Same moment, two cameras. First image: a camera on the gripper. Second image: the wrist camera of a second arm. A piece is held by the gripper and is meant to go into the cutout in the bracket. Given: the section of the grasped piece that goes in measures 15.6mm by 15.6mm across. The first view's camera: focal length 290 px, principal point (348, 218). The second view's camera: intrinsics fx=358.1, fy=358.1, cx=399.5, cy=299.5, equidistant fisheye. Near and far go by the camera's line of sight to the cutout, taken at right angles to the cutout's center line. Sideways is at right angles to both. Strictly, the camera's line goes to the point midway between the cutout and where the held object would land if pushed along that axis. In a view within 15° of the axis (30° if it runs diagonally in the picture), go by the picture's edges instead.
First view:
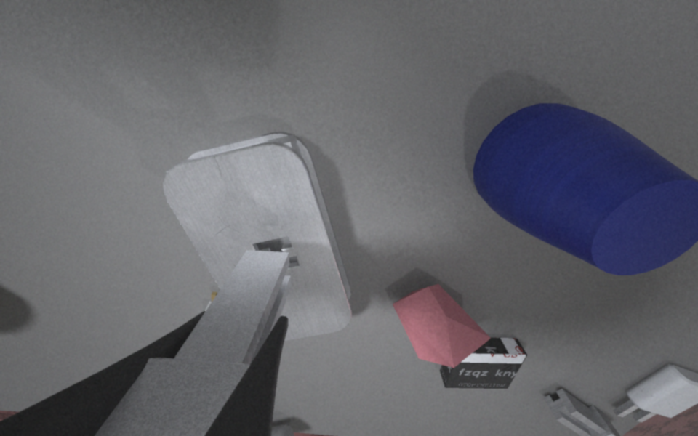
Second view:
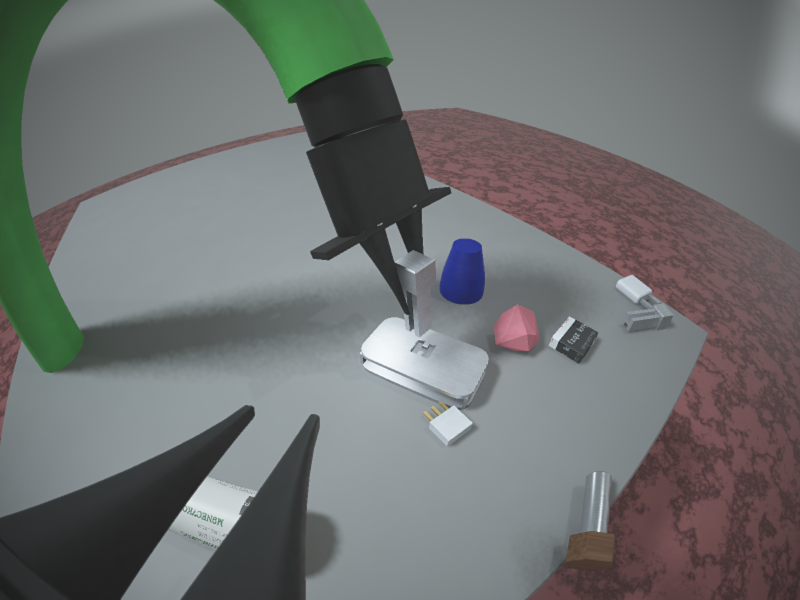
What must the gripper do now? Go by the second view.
Tilt the piece's tail end 5° to the right, pivoting on its leading end. Twist it 15° anticlockwise, as seen from its tail end. Shift the piece 0.49 cm to the right and 0.59 cm nearer to the camera. Then slide it straight in.
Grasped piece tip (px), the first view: (269, 268)
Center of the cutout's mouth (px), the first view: (276, 255)
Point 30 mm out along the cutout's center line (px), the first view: (260, 307)
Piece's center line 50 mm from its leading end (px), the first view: (204, 402)
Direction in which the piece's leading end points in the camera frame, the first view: [0.05, -0.45, 0.89]
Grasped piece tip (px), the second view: (418, 328)
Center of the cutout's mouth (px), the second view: (423, 348)
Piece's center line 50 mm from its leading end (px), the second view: (415, 280)
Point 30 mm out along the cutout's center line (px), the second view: (425, 322)
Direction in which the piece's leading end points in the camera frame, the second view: [0.08, 0.77, 0.64]
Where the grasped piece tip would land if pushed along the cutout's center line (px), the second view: (417, 343)
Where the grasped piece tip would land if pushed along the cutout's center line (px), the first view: (278, 242)
